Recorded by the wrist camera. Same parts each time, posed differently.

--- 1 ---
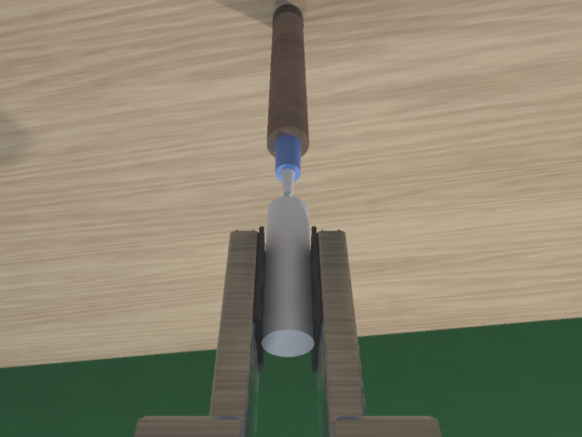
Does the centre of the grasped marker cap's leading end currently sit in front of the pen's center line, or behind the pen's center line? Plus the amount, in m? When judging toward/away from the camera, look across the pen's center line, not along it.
0.0000 m

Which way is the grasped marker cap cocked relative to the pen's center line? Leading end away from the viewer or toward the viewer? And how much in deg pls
0.0°

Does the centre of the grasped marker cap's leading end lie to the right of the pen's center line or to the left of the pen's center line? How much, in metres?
0.0000 m
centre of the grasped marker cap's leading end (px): (287, 210)
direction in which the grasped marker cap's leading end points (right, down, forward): [0.00, -0.71, 0.70]

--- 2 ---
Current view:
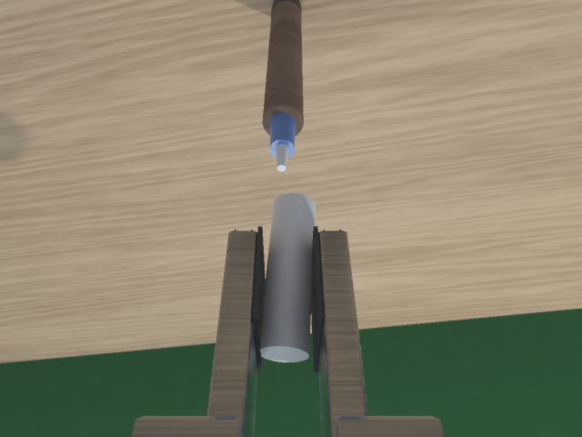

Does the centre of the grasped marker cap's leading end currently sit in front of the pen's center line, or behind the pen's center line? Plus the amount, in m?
in front, 0.0007 m

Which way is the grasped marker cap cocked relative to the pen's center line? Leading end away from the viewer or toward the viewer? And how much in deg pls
toward, 11.7°

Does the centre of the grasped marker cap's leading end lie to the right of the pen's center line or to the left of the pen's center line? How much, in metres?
right, 0.0039 m
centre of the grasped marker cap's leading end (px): (294, 204)
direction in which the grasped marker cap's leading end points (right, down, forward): [0.07, -0.83, 0.55]

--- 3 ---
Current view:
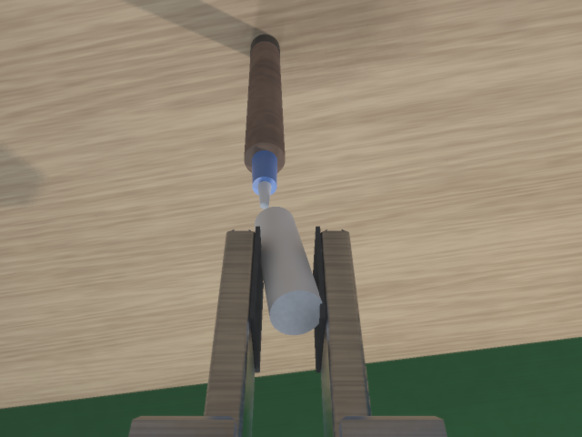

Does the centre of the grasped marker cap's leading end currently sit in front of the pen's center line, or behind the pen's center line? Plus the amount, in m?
behind, 0.0010 m

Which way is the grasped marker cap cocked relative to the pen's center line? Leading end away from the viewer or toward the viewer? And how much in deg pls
away, 14.7°

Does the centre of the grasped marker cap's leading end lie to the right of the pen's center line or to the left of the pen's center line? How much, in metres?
right, 0.0028 m
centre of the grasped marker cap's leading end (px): (274, 224)
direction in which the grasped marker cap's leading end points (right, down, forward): [-0.14, -0.44, 0.89]

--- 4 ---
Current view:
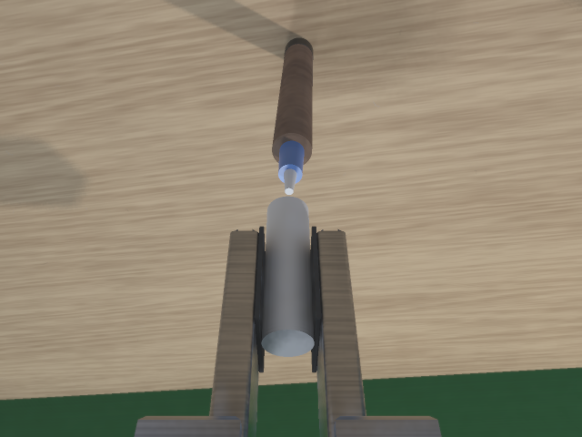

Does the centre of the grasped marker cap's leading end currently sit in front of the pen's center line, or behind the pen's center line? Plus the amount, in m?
in front, 0.0024 m

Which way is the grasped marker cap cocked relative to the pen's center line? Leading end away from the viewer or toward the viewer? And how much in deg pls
toward, 6.8°

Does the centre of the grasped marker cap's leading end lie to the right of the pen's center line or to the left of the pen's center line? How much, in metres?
right, 0.0001 m
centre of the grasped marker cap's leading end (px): (287, 210)
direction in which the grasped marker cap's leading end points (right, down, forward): [0.00, -0.71, 0.70]

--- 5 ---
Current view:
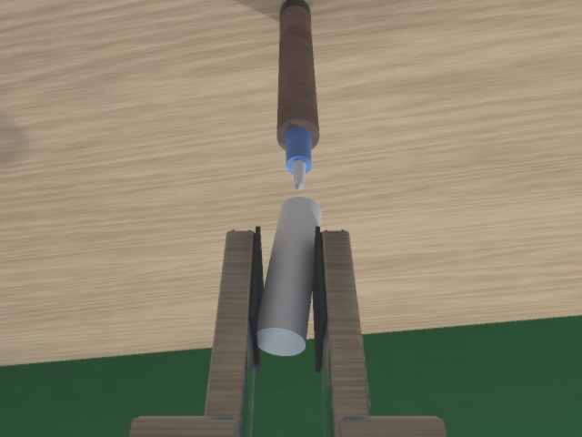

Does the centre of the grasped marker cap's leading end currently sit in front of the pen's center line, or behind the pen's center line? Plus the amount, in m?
behind, 0.0025 m

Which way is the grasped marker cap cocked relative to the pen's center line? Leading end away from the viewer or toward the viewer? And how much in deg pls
away, 0.7°

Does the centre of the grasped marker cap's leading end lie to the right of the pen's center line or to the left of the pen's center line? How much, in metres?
right, 0.0003 m
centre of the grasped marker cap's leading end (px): (301, 211)
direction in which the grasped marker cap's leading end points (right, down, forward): [0.13, -0.70, 0.70]

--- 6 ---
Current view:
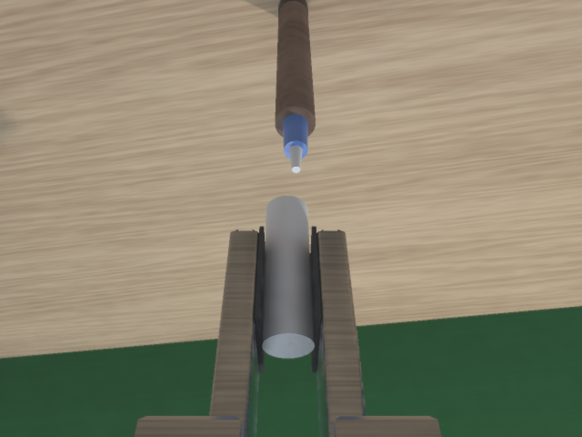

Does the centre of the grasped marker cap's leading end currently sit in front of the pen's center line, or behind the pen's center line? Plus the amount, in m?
behind, 0.0002 m

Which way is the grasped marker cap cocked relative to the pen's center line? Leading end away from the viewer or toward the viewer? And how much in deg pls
toward, 2.2°

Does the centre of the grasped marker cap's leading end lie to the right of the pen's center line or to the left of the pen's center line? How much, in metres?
left, 0.0028 m
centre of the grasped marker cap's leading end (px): (286, 209)
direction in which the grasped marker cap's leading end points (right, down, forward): [-0.01, -0.74, 0.67]
